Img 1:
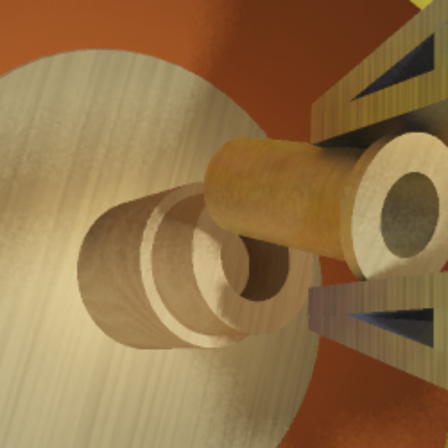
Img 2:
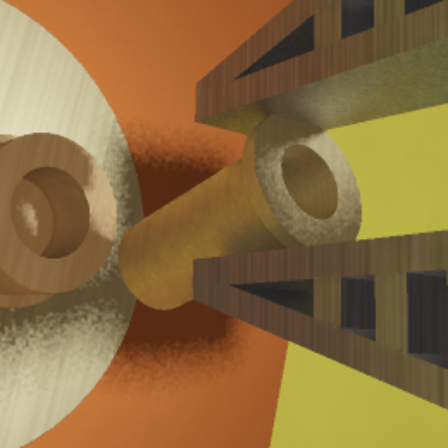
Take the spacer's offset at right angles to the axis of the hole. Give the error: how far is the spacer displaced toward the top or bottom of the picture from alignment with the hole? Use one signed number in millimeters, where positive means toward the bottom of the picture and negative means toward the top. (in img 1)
-11.0 mm
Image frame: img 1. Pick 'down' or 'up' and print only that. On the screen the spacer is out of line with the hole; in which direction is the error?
up
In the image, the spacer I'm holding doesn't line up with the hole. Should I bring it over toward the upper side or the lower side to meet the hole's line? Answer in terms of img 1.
lower
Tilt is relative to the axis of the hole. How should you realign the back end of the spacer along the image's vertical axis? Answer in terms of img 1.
Tilt it up
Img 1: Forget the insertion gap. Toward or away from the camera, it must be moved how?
Away from the camera
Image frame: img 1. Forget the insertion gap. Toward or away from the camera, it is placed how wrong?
Too much toward the camera
